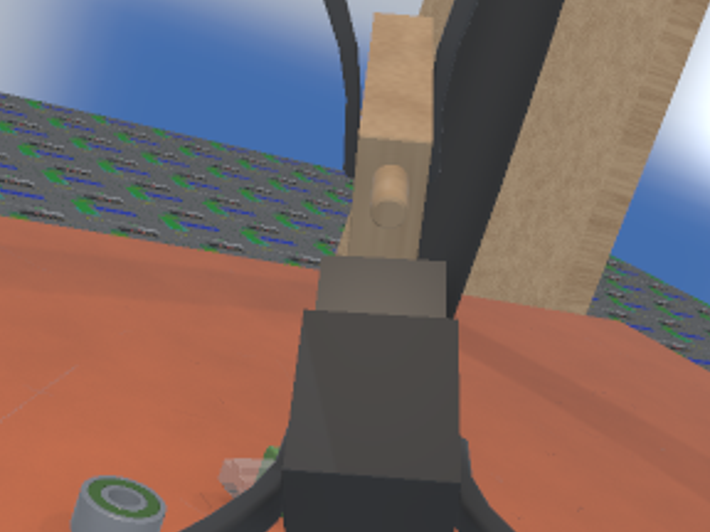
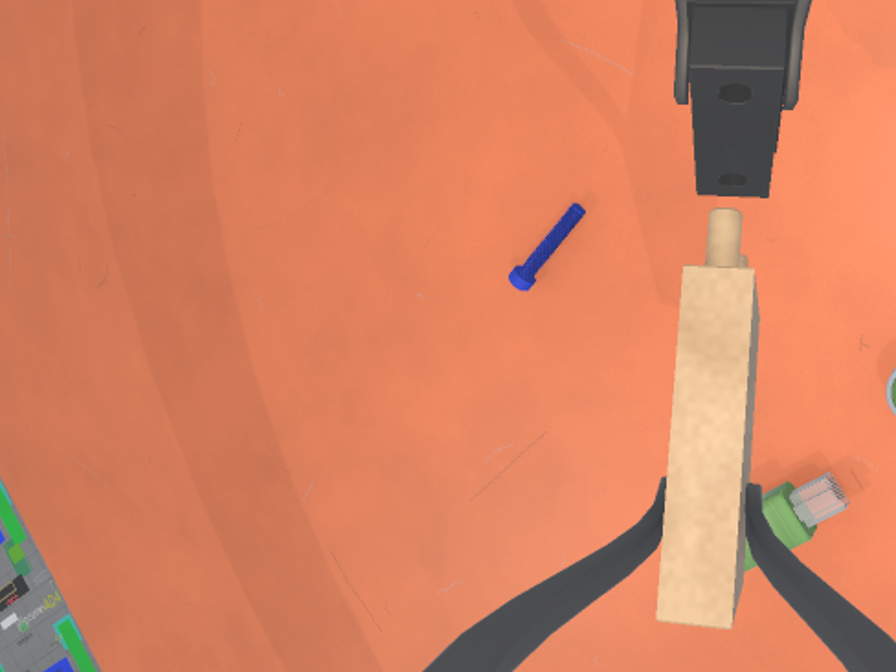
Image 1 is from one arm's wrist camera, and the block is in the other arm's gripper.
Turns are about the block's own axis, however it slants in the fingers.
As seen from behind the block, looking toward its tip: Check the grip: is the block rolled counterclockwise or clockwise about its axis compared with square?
Counterclockwise
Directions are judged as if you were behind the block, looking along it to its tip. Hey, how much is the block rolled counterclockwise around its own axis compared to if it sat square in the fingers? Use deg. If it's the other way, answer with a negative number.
3.2
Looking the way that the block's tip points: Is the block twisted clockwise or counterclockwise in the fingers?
Counterclockwise
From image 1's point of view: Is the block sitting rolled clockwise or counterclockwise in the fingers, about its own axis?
Clockwise
